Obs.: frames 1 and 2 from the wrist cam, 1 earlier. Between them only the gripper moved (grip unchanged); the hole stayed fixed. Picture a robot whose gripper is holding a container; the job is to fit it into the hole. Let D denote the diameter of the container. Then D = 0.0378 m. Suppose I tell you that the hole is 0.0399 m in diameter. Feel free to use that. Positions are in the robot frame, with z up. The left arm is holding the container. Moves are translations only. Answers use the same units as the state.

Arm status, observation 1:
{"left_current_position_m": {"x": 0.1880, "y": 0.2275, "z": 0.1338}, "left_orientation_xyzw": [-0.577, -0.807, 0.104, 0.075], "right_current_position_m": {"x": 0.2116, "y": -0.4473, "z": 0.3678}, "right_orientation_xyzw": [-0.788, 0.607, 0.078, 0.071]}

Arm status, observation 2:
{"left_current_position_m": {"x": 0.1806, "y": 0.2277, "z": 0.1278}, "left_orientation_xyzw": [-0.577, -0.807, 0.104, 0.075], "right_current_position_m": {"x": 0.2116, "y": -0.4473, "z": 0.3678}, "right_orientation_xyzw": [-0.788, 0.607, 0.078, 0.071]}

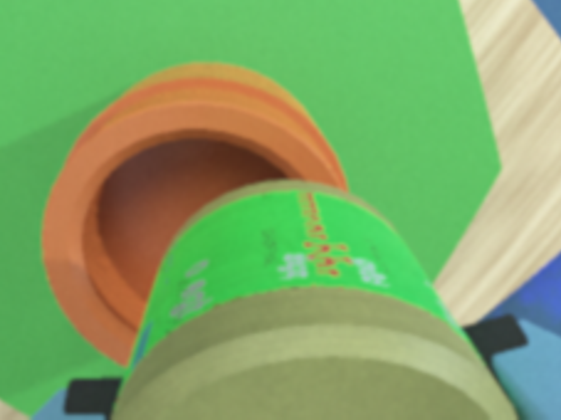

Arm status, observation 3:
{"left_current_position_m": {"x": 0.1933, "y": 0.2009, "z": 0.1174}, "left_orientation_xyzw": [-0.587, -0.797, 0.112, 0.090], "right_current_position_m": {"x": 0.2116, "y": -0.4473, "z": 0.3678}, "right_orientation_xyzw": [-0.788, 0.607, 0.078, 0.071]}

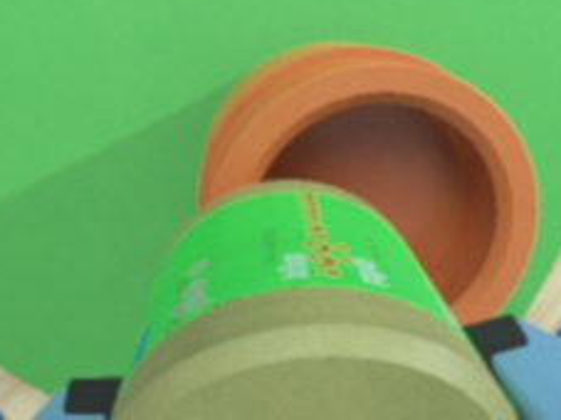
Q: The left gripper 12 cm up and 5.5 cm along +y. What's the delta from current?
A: {"x": 0.0000, "y": 0.0550, "z": 0.1200}
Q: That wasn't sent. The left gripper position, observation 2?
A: {"x": 0.1806, "y": 0.2277, "z": 0.1278}
